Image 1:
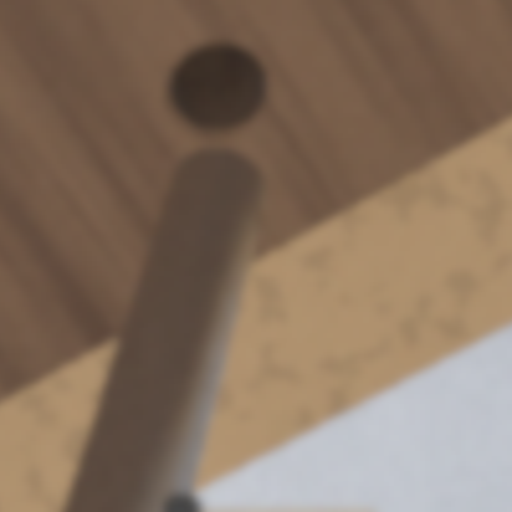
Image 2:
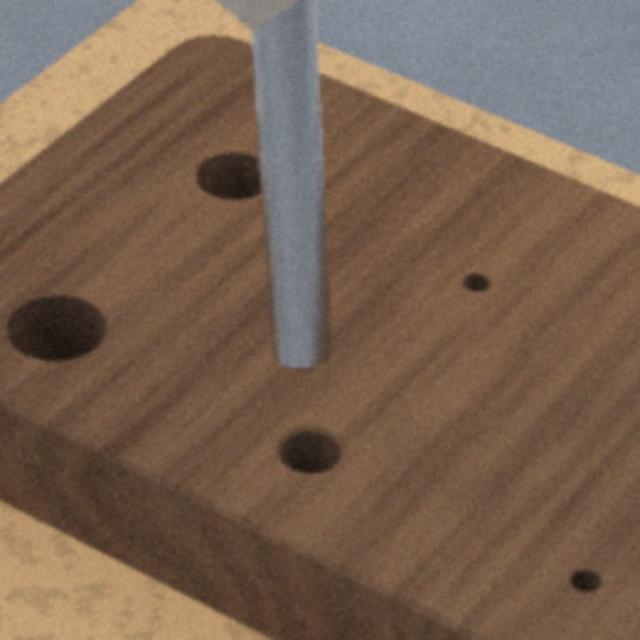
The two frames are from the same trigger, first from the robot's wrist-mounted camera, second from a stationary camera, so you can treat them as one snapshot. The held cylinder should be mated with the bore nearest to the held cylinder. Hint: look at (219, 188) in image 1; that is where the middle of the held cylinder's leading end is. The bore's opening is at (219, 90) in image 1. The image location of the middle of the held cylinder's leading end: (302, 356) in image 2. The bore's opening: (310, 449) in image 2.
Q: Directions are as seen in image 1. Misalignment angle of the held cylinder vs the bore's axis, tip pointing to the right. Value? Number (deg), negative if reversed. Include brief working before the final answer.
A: Tip at (219, 188)
30 mm back along its center line: (135, 478)
If it were straight, that would be at (269, 497)
The difference has a component of 128.5 px to the left
At about 21.81 px/mm, that's 128.5 / 21.81 = 5.9 mm
Its back end leans asin(5.9 / 30) = 11° that way, so its tip points to the right
=> 11
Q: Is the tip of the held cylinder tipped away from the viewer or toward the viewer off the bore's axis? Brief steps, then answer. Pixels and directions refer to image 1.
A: Tip at (219, 188)
30 mm back along its center line: (135, 478)
If it were straight, that would be at (269, 497)
The difference has a component of 32.9 px toward the viewer
At about 17.91 px/mm, that's 32.9 / 17.91 = 1.8 mm
Its back end leans asin(1.8 / 30) = 3° that way, so its tip points away from the viewer
=> away
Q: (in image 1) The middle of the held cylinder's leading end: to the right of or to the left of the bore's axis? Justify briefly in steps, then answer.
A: Tip at (219, 188), bore at (219, 90)
Gap along the axis ≈ 11.0 mm
Pushed straight in, it lands at (205, 100)
Its miss has a component of 15.2 px to the left
Scale that way ≈ 17.02 px/mm
Offset = 15.2 / 17.02 = 0.9 mm
=> left
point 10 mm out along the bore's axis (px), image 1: (233, 170)
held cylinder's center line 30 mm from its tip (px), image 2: (285, 41)
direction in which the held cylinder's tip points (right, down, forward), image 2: [0.01, 0.80, 0.60]
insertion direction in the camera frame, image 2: [-0.05, 0.67, 0.74]
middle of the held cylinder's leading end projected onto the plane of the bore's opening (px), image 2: (301, 445)
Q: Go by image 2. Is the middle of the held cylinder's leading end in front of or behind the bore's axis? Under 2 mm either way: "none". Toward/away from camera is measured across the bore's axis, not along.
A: none
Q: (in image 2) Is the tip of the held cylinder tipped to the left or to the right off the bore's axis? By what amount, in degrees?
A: right, 3 deg
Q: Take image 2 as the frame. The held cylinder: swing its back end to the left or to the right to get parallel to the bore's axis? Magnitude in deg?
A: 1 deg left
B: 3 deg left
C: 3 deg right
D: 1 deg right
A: C
